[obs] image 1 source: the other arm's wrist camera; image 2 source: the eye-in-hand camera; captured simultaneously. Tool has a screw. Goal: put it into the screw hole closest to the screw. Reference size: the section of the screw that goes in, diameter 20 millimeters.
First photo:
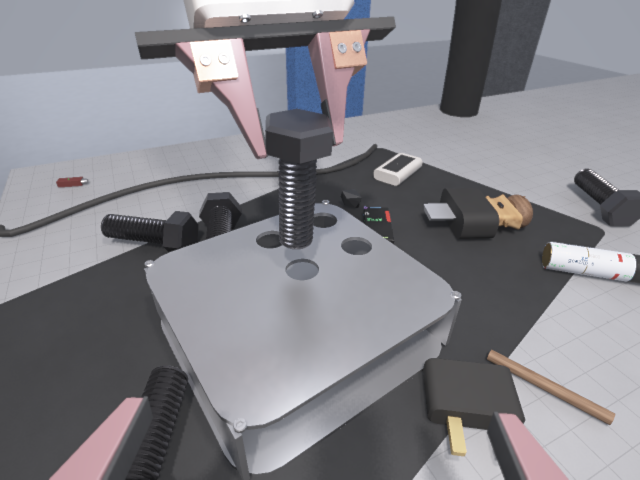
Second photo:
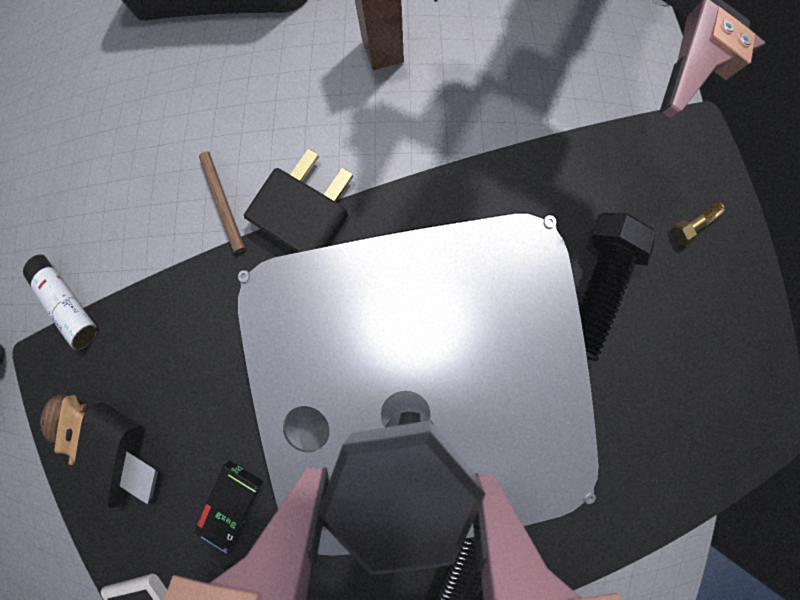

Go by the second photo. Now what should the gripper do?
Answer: Swing the screw's back end 2° toward the bottom of the picture, pivoting on its tip. Shift the screw 2.0 mm to the left and 3.9 mm toward the top of the picture. Then slide it straight in.
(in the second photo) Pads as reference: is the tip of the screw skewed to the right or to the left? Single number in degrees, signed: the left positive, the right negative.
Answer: -2
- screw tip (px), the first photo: x=296, y=239
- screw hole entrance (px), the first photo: x=302, y=269
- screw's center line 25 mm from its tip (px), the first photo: x=296, y=203
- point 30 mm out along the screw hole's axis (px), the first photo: x=301, y=227
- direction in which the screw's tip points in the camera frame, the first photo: [-0.05, 0.80, 0.59]
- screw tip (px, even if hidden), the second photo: x=410, y=436
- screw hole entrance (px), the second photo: x=405, y=415
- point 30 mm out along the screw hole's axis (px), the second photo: x=404, y=433
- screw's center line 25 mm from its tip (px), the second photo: x=407, y=454
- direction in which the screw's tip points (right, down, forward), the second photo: [0.06, 0.09, 0.99]
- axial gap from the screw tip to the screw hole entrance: 19.7 mm
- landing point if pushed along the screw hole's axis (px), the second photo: x=410, y=424
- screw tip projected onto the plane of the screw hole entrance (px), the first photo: x=296, y=266
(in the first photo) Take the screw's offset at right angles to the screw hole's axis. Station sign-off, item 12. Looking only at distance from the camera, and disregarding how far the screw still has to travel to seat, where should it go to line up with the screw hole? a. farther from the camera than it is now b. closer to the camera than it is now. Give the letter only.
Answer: b
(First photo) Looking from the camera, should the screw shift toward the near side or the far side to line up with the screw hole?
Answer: Near side
